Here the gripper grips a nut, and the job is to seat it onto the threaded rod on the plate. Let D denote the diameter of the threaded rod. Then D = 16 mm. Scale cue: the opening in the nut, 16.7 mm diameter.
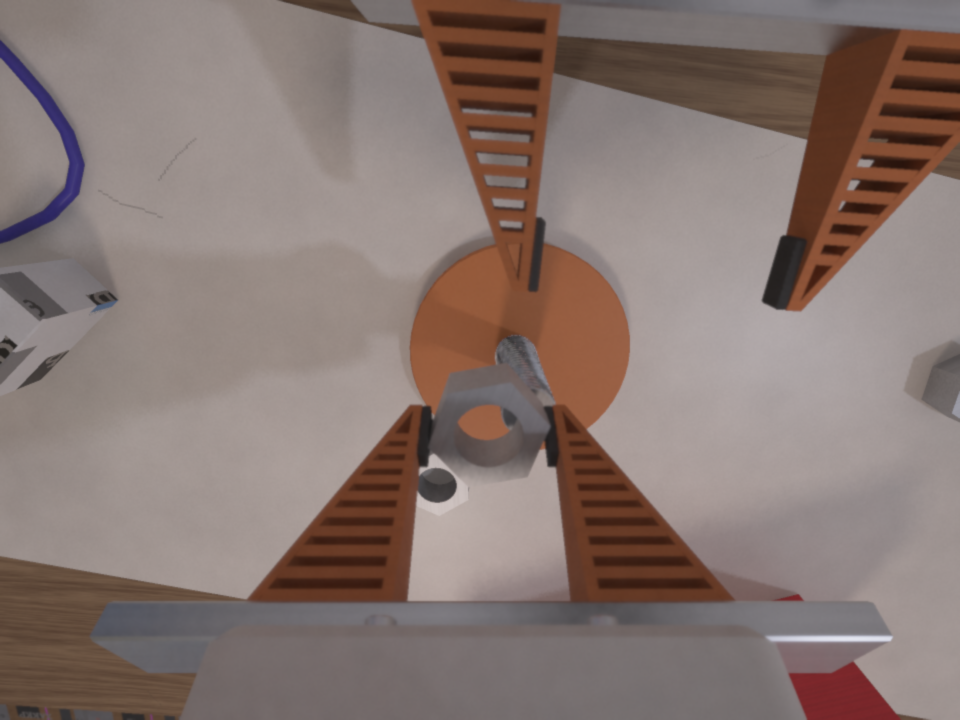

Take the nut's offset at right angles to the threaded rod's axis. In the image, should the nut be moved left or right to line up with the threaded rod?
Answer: Right

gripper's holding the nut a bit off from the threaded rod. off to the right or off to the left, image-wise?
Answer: to the left

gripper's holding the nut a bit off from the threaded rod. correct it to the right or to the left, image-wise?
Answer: to the right

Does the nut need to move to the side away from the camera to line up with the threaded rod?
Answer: Yes

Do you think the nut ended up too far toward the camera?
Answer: Yes

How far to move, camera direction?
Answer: 4.3 mm away from the camera.
